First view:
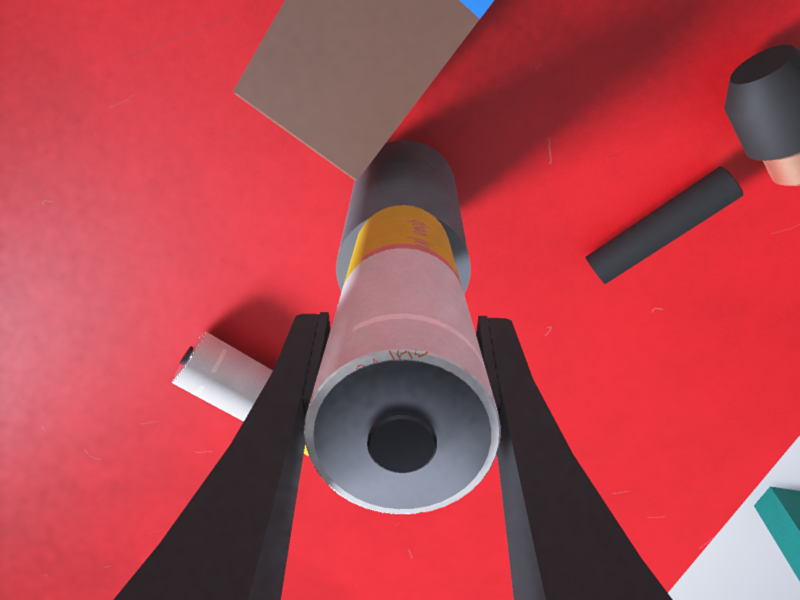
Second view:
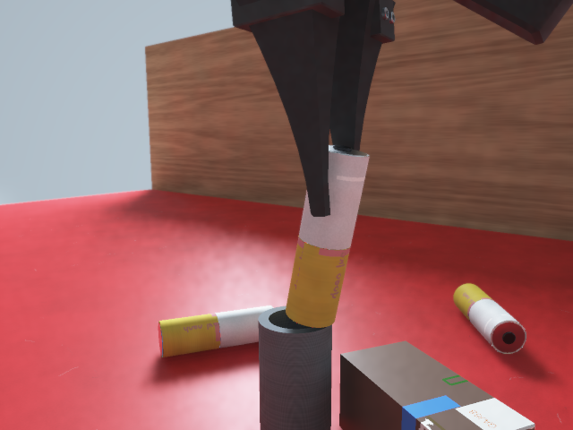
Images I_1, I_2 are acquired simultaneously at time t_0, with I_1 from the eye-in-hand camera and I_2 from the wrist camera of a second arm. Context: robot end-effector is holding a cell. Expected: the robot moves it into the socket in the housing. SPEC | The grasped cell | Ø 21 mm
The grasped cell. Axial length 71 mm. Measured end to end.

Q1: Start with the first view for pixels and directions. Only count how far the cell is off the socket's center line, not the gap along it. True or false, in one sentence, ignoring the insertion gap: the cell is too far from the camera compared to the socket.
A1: False, it is not too far from the camera.

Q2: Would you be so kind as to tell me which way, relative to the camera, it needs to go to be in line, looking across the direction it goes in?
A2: Away from the camera

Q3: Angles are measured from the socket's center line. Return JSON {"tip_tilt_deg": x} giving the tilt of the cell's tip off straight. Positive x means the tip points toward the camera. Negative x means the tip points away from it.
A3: {"tip_tilt_deg": -11}
